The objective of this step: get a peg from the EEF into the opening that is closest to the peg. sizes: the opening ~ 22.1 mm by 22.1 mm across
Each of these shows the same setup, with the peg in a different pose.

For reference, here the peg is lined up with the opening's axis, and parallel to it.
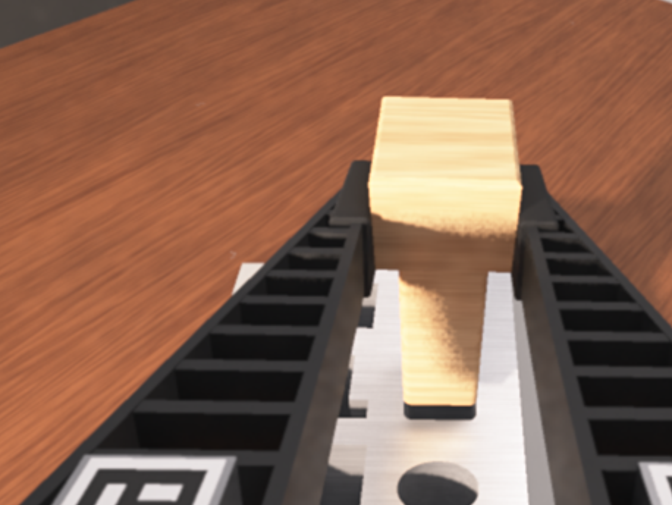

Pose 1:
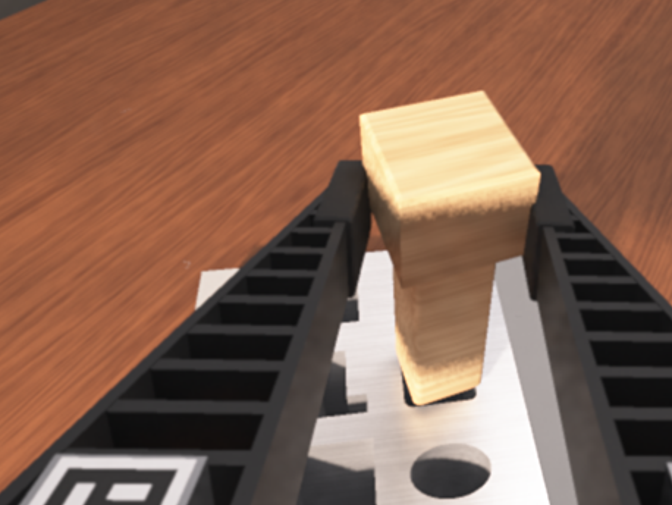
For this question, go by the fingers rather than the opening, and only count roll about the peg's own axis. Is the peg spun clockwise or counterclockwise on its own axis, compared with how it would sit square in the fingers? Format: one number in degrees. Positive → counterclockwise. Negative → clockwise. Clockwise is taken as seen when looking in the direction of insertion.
21
